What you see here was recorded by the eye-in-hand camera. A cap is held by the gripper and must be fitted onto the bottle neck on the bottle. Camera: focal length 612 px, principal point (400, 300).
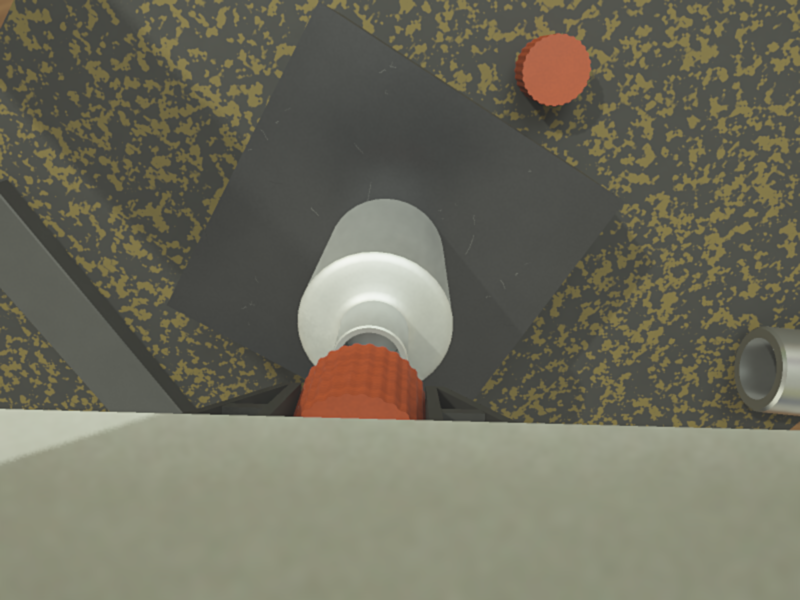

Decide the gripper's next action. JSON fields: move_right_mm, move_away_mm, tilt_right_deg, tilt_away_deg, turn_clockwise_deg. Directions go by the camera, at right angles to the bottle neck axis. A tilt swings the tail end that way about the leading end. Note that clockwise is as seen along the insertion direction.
{"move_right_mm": 0.0, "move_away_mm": 0.0, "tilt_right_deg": 0, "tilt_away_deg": 0, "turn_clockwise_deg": 0}

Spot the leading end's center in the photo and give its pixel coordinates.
(364, 398)

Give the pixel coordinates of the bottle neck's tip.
(369, 360)

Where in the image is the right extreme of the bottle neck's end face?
(407, 366)

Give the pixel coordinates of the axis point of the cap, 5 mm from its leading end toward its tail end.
(362, 411)

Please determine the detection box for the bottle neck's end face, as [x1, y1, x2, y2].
[332, 326, 407, 393]

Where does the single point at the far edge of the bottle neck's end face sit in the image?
(364, 393)

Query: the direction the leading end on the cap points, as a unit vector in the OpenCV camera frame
[0.02, -0.37, 0.93]

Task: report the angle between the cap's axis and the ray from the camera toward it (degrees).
31

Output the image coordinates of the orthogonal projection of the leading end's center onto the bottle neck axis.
(364, 398)

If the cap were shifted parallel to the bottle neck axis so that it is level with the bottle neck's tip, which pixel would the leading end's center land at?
(369, 360)

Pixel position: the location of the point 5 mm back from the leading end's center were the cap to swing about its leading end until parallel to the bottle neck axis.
(362, 411)
